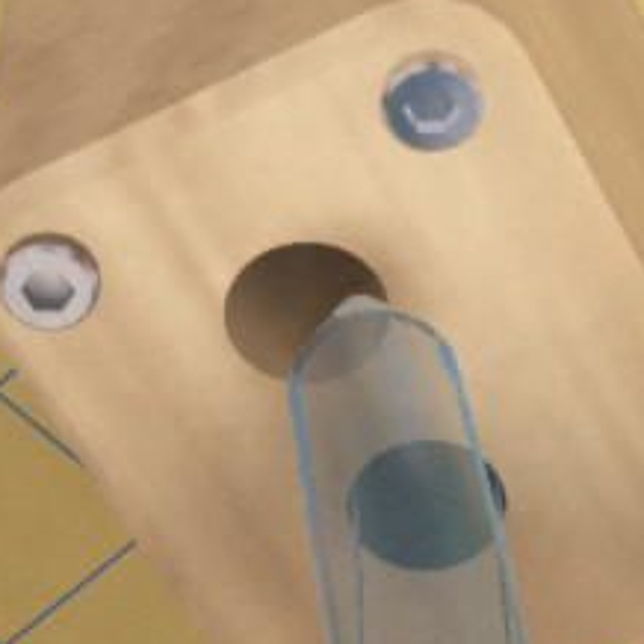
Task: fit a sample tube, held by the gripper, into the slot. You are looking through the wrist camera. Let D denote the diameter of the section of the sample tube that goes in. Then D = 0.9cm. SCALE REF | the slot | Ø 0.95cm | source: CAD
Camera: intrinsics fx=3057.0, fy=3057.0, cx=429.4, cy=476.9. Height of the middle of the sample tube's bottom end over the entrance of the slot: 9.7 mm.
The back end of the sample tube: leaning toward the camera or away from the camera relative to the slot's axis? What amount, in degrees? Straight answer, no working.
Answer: 3 deg toward
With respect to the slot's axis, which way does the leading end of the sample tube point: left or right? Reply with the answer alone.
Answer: Left
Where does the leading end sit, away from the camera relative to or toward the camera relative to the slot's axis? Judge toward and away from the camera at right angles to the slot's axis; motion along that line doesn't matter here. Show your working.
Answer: Leading end at (359, 313), slot at (307, 314)
Gap along the axis ≈ 9.7 mm
Pushed straight in, it lands at (356, 224)
Its miss has a component of 89.2 px toward the camera
Scale that way ≈ 15.25 px/mm
Offset = 89.2 / 15.25 = 5.8 mm
Answer: Toward
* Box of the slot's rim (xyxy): [224, 242, 389, 383]
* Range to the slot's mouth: 17.5 cm
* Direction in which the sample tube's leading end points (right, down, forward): [-0.12, -0.52, 0.85]
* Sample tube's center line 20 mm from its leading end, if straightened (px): (366, 527)
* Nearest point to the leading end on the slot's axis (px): (307, 405)
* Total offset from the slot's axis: 6.5 mm
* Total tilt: 5 deg
